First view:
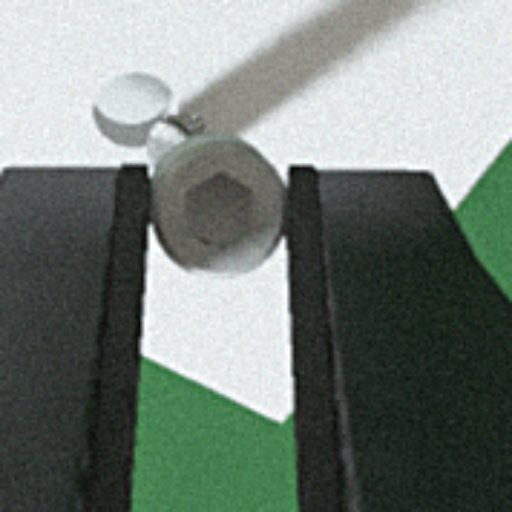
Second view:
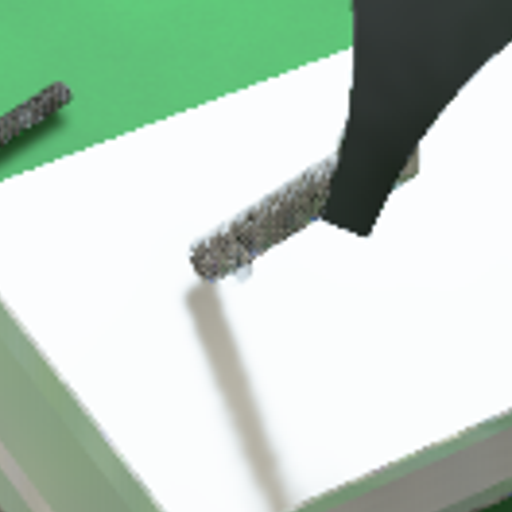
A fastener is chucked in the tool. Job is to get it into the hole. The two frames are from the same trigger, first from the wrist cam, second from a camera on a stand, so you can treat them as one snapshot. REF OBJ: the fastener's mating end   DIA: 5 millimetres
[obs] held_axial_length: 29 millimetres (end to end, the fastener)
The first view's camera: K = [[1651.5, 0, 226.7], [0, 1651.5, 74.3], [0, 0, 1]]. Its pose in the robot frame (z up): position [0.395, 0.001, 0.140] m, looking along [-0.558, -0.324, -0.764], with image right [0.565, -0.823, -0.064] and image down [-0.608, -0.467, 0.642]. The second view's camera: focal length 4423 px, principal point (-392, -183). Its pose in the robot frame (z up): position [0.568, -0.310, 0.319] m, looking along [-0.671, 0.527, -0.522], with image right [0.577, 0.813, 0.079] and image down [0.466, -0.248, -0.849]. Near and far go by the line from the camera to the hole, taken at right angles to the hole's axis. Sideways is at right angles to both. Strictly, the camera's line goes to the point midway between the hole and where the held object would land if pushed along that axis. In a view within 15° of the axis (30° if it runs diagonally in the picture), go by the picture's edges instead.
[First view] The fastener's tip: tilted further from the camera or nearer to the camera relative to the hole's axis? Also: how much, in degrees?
further, 21°

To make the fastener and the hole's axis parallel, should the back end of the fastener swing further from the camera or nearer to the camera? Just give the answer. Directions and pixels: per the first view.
further

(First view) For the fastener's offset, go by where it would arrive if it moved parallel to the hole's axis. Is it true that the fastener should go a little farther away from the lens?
No
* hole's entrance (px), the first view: (135, 110)
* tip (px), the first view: (180, 146)
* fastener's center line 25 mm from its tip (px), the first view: (214, 201)
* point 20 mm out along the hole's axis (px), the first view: (153, 258)
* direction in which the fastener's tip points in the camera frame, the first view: [-0.11, -0.08, 0.99]
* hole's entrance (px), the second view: (224, 261)
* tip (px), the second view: (204, 261)
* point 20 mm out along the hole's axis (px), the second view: (294, 139)
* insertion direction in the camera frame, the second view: [-0.25, 0.67, 0.70]
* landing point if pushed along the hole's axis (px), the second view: (198, 273)
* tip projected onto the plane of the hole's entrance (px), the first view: (177, 133)

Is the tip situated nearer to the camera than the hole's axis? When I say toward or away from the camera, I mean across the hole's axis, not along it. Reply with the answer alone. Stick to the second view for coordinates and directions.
yes

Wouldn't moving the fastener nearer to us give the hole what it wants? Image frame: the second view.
No
